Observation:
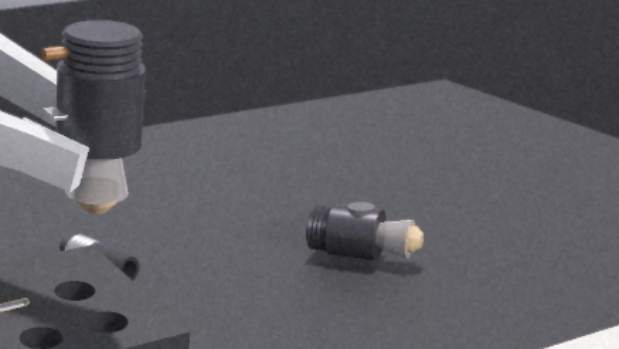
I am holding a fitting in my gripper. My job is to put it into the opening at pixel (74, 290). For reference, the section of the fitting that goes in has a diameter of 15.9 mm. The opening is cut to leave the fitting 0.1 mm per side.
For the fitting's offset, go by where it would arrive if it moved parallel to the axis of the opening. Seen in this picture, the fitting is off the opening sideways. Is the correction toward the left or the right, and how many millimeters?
Toward the left, 7.8 mm

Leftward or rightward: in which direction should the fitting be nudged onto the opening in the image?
Leftward

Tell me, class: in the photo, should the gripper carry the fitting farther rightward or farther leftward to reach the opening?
It should carry it farther leftward.

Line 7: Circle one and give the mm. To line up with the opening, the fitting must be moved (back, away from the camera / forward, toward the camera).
Back, away from the camera, 6.4 mm
